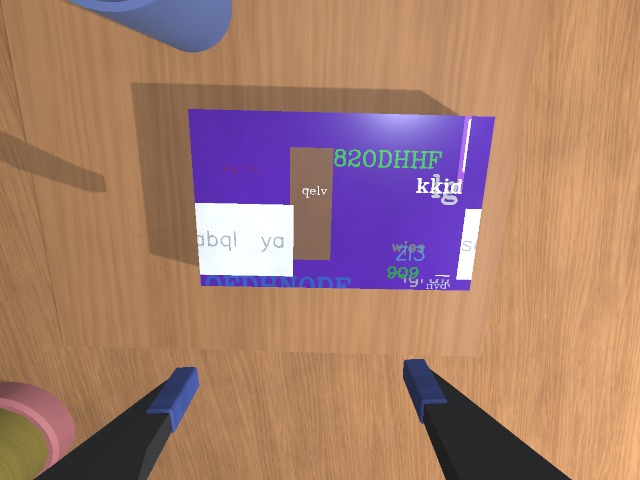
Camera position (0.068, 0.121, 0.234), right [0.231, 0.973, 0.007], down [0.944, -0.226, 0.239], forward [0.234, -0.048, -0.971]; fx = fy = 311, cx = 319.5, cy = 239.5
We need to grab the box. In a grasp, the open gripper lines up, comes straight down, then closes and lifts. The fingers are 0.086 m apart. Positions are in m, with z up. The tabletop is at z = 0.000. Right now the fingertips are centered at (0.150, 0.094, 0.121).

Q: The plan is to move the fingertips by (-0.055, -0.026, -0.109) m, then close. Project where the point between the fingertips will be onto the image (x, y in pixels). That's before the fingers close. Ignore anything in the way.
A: (255, 217)

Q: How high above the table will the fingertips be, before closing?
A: 0.012 m

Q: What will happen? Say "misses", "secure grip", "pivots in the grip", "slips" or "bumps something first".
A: bumps something first
